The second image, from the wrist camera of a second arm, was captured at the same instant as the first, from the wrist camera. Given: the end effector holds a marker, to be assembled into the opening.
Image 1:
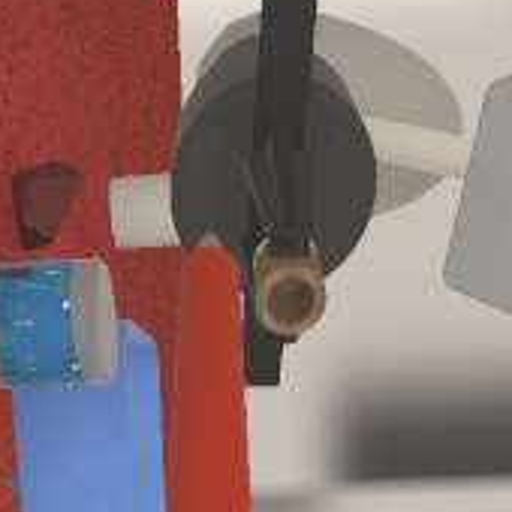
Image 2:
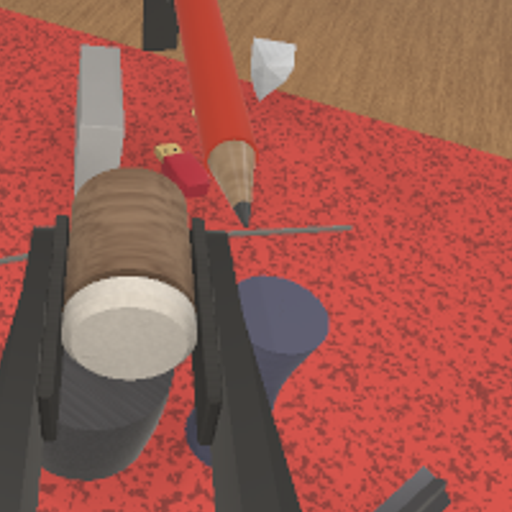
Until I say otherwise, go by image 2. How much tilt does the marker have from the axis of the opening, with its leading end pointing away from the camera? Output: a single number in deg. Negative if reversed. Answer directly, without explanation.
1
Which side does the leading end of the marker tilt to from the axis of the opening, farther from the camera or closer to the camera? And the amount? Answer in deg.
farther, 1 degree
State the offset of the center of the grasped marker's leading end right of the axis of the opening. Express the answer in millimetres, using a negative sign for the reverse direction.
21
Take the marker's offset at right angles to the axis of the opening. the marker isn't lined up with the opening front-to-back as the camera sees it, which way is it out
back, away from the camera
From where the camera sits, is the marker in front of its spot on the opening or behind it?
behind
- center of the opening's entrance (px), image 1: (291,301)
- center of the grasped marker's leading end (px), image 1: (209,232)
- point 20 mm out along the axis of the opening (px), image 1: (295,335)
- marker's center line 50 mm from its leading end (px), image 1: (209,342)
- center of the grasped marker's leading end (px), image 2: (246,225)
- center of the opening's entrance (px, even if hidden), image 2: (129,213)
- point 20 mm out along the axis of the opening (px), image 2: (129,139)
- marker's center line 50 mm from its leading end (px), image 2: (215,90)
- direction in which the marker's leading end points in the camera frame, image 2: [0.02, 0.74, -0.67]
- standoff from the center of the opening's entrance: 22 mm
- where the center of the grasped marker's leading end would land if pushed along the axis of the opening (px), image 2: (259,307)
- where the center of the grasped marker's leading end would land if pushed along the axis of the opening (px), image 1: (210,199)
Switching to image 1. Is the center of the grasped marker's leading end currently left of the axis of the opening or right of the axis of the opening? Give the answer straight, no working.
left
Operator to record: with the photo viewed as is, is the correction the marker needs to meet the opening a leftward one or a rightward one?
Rightward
